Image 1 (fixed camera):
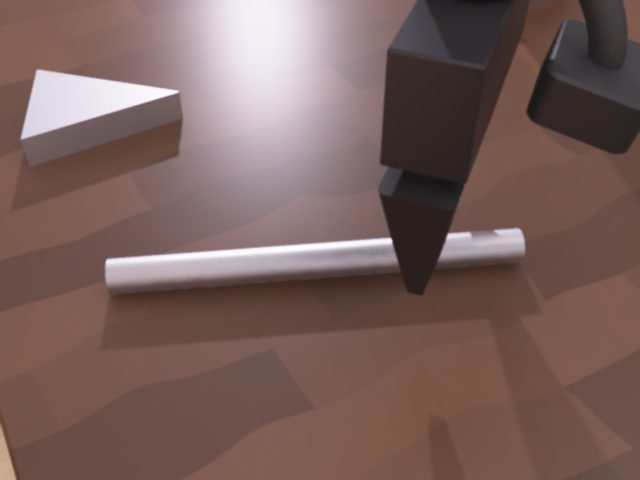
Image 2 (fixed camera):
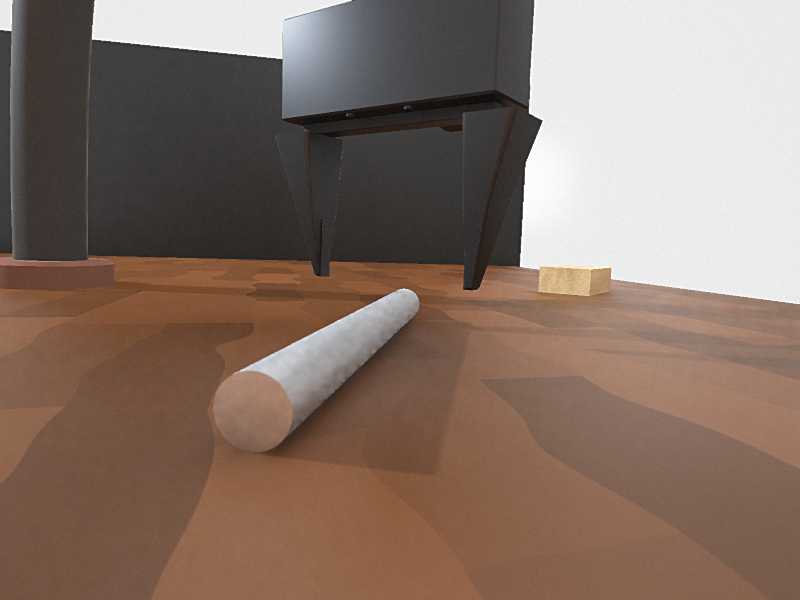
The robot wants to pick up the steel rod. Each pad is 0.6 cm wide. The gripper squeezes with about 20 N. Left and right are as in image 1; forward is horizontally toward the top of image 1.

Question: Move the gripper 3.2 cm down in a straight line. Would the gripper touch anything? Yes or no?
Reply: Yes
